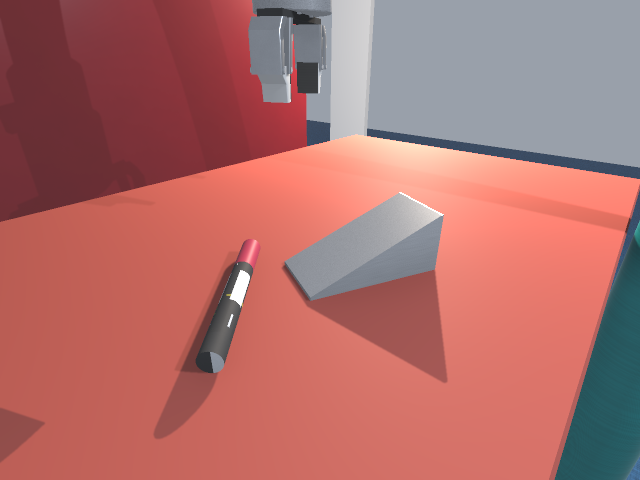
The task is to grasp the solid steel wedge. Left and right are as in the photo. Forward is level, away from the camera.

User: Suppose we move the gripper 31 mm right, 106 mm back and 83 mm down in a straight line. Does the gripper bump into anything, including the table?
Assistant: No.
